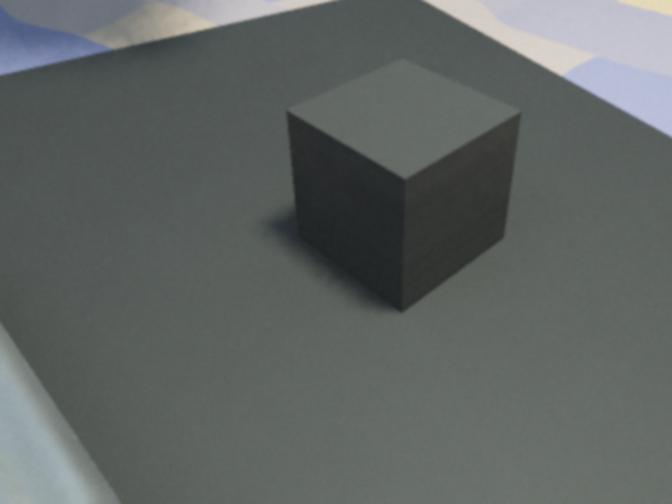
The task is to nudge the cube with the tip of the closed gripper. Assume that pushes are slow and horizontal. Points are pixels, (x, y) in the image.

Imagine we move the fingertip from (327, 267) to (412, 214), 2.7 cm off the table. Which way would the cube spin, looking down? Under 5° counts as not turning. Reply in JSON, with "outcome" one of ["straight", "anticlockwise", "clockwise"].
{"outcome": "anticlockwise"}

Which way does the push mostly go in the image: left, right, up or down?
right
